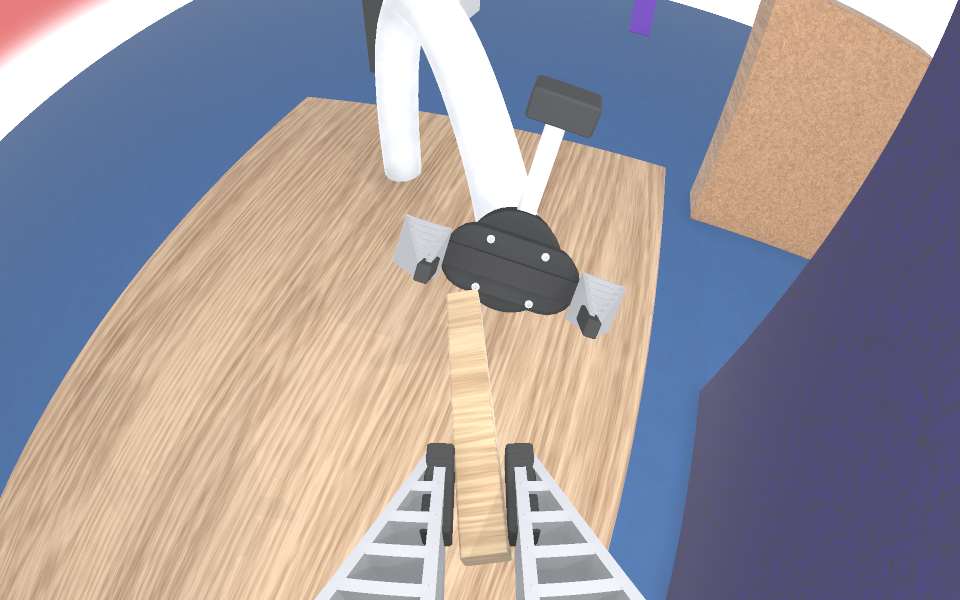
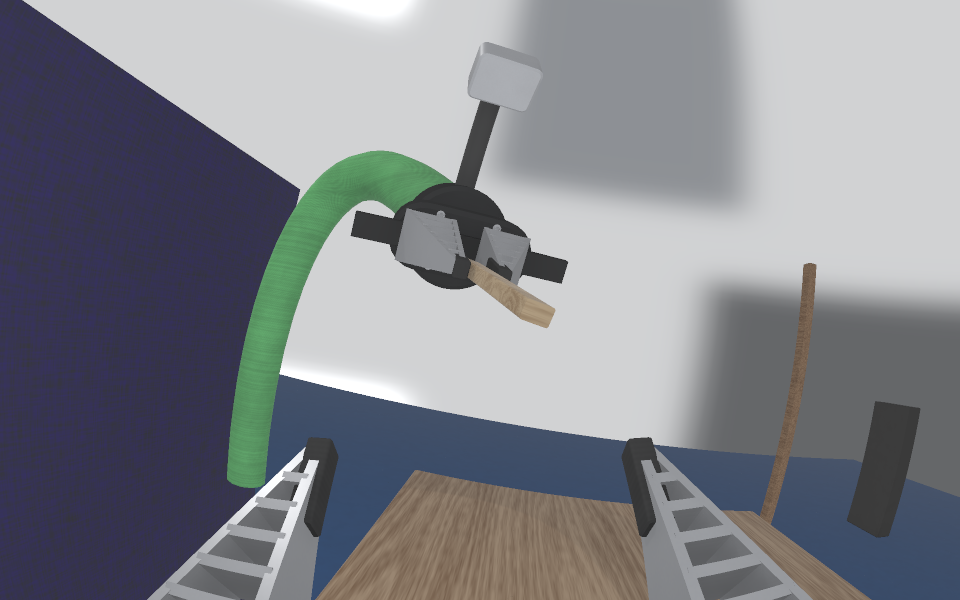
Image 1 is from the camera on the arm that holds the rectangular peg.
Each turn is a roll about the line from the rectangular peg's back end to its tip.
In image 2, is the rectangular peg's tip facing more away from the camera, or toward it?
toward
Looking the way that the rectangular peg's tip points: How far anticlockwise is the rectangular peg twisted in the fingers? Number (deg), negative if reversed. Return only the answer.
8.7
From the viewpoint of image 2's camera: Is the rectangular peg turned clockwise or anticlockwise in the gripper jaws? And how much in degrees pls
8.7° clockwise
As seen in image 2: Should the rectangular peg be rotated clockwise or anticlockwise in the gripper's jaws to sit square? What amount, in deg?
8.7° anticlockwise
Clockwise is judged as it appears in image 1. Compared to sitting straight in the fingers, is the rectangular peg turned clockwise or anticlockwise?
anticlockwise
